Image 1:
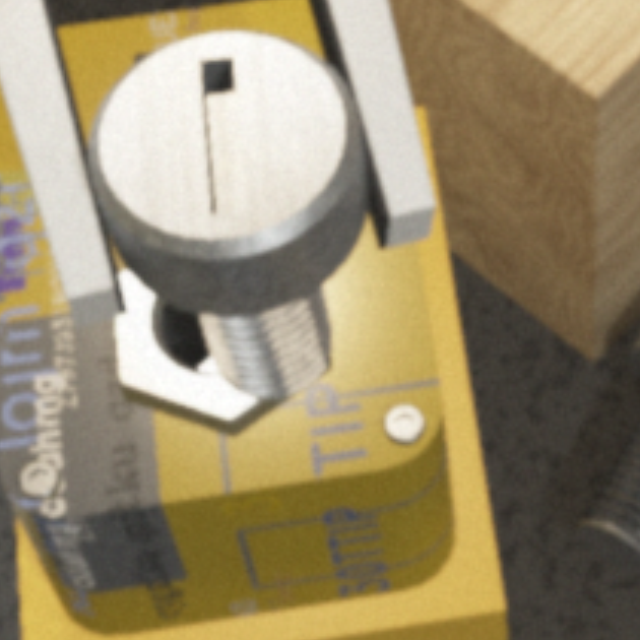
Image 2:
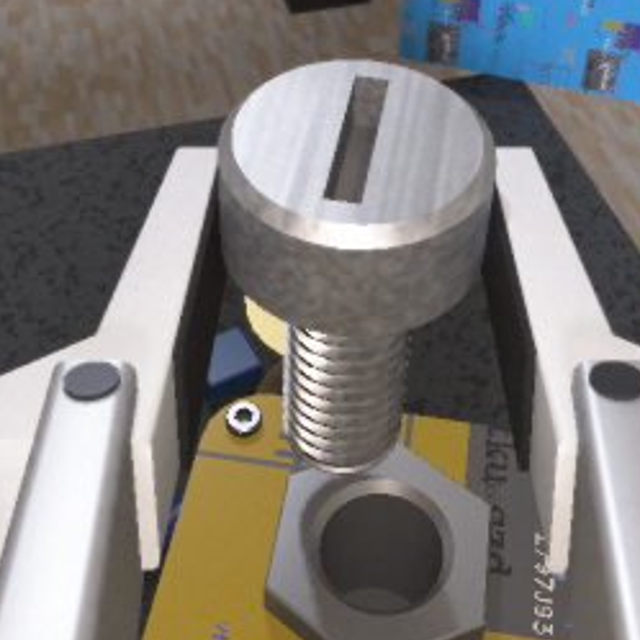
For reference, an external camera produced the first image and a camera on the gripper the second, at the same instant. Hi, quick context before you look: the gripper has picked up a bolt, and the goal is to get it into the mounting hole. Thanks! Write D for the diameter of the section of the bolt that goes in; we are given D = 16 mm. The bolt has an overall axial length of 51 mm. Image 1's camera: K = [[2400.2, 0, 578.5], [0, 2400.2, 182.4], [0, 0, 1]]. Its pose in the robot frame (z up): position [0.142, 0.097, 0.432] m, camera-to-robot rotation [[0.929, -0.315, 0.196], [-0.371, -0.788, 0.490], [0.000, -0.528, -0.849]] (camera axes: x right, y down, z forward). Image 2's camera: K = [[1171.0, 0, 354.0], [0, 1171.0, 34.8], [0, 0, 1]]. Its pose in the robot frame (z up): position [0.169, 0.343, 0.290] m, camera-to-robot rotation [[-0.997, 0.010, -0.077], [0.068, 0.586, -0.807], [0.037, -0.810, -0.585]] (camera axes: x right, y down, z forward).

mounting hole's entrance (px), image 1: (218, 314)
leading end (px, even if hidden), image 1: (273, 348)
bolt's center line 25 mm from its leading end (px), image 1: (250, 250)
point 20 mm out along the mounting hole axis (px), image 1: (198, 238)
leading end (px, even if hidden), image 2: (342, 425)
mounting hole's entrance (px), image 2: (382, 544)
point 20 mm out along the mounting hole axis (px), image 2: (390, 451)
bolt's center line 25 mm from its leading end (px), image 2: (349, 298)
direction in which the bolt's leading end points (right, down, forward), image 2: [-0.04, 0.81, 0.58]
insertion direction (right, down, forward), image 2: [-0.04, 0.81, 0.58]
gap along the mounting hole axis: 8.3 mm
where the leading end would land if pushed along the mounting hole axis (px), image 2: (340, 462)
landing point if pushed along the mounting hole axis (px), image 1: (280, 377)
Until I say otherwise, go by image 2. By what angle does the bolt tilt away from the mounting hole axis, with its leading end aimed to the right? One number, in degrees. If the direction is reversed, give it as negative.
-0.2
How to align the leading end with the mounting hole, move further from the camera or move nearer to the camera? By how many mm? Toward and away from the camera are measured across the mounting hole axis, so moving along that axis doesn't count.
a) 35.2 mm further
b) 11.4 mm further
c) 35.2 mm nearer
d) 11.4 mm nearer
d
